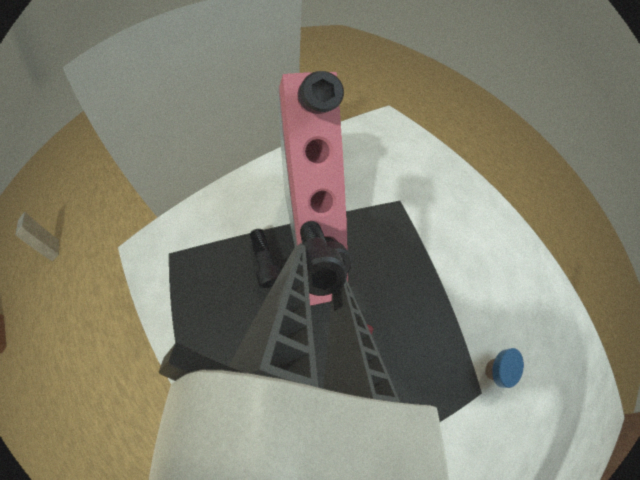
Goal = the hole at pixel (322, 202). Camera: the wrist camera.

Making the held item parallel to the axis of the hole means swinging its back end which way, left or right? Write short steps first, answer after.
Tip at (310, 230)
50 mm back along its center line: (321, 268)
If it were straight, that would be at (327, 264)
The difference has a component of 6.4 px left
At about 1.81 px/mm, that's 6.4 / 1.81 = 3.5 mm
Its back end leans asin(3.5 / 50) = 4° that way, so its tip points right
Answer: right
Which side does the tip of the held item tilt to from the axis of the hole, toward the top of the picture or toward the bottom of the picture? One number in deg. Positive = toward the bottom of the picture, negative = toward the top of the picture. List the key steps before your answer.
Tip at (310, 230)
50 mm back along its center line: (321, 268)
If it were straight, that would be at (327, 264)
The difference has a component of 2.8 px toward the bottom of the picture
At about 1.58 px/mm, that's 2.8 / 1.58 = 1.8 mm
Its back end leans asin(1.8 / 50) = 2° that way, so its tip points toward the top of the picture
Answer: -2
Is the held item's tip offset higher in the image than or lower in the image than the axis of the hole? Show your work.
Tip at (310, 230), hole at (322, 202)
Gap along the axis ≈ 1.8 mm
Pushed straight in, it lands at (310, 229)
Its miss has a component of 25.7 px toward the bottom of the picture
Scale that way ≈ 1.31 px/mm
Offset = 25.7 / 1.31 = 19.6 mm
Answer: lower
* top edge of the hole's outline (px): (322, 191)
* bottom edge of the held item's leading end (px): (310, 239)
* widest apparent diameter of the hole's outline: 24 px
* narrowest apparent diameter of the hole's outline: 22 px
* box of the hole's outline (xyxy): [310, 191, 333, 214]
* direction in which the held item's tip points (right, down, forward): [-0.15, -0.45, 0.88]
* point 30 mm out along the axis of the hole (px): (334, 216)
